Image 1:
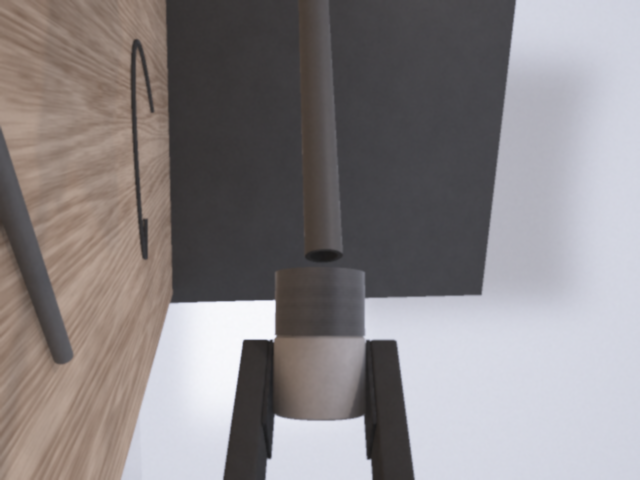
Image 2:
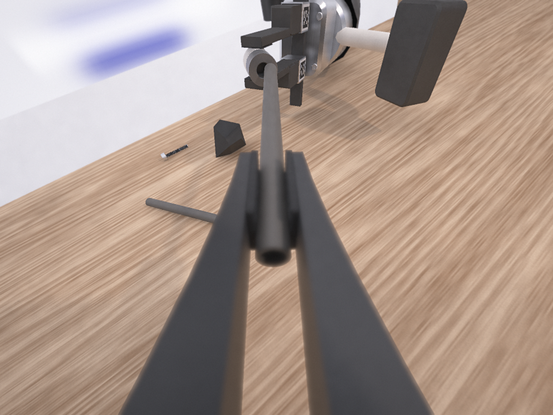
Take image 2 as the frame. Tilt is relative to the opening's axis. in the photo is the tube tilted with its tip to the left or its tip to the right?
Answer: right
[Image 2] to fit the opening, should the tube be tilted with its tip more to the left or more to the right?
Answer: left
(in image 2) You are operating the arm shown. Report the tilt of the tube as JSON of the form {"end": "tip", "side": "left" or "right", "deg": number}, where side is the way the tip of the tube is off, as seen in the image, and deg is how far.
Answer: {"end": "tip", "side": "right", "deg": 12}
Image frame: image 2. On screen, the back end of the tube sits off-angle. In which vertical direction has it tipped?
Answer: Down
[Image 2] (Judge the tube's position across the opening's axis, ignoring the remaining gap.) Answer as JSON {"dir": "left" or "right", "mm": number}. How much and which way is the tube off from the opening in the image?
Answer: {"dir": "right", "mm": 3.3}
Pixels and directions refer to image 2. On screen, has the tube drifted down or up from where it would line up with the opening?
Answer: Up
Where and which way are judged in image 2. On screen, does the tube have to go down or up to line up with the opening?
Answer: Down
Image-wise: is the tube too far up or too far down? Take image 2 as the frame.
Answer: Too far up
